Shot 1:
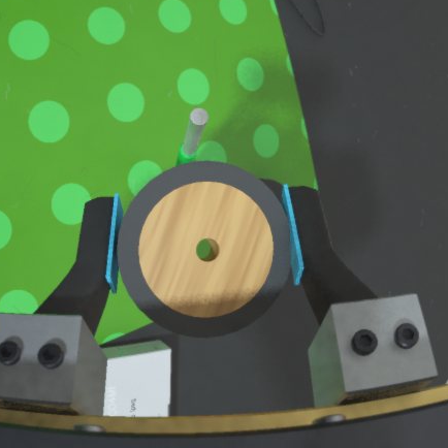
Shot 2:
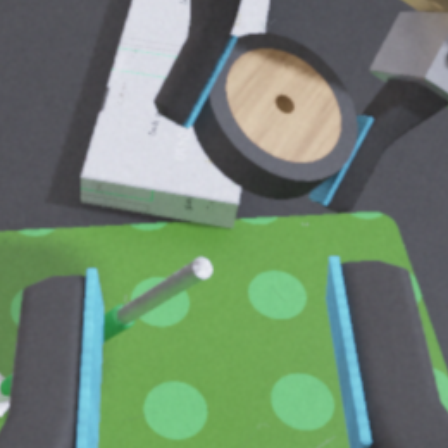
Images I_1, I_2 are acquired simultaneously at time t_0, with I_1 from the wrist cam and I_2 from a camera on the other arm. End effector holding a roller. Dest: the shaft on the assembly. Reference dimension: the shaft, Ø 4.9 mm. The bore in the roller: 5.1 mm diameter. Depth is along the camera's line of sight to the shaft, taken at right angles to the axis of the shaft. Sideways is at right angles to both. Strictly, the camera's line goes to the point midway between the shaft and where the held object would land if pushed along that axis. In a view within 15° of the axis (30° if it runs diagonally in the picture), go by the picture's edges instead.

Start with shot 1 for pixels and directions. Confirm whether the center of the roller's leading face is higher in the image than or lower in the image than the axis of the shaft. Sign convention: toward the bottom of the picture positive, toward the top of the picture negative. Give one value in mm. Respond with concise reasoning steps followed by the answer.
Leading end at [199, 247], shaft at [199, 116]
Gap along the axis ≈ 10.5 mm
Pushed straight on, it lands at [196, 247]
Its miss has a component of 132.1 px toward the bottom of the picture
Scale that way ≈ 3.75 px/mm
Offset = 132.1 / 3.75 = 35.2 mm
Answer: 35.2
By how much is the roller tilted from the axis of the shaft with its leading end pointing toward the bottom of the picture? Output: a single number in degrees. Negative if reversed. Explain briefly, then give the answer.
Leading end at [199, 247]
10 mm back along its center line: [207, 249]
If it were straight, that would be at [204, 248]
The difference has a component of 1.9 px toward the bottom of the picture
At about 4.63 px/mm, that's 1.9 / 4.63 = 0.4 mm
Its tail end leans asin(0.4 / 10) = 2° that way, so its leading end points toward the top of the picture
Answer: -2
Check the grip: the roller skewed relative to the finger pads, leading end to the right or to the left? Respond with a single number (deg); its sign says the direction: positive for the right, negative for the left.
-9
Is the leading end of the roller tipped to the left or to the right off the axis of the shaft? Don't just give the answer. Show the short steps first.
Leading end at [199, 247]
10 mm back along its center line: [207, 249]
If it were straight, that would be at [204, 248]
The difference has a component of 2.9 px to the right
At about 4.62 px/mm, that's 2.9 / 4.62 = 0.6 mm
Its tail end leans asin(0.6 / 10) = 3° that way, so its leading end points to the left
Answer: left
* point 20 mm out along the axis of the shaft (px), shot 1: [207, 91]
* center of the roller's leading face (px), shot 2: [261, 127]
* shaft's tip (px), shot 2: [202, 267]
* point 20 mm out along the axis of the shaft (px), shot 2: [248, 238]
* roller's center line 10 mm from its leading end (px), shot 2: [283, 105]
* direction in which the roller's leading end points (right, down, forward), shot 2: [-0.37, 0.41, 0.84]
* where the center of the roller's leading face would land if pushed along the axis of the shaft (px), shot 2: [238, 145]
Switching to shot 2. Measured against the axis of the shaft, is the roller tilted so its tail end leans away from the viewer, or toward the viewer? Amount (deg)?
0°
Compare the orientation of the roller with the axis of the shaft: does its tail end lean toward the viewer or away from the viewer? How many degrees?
0°
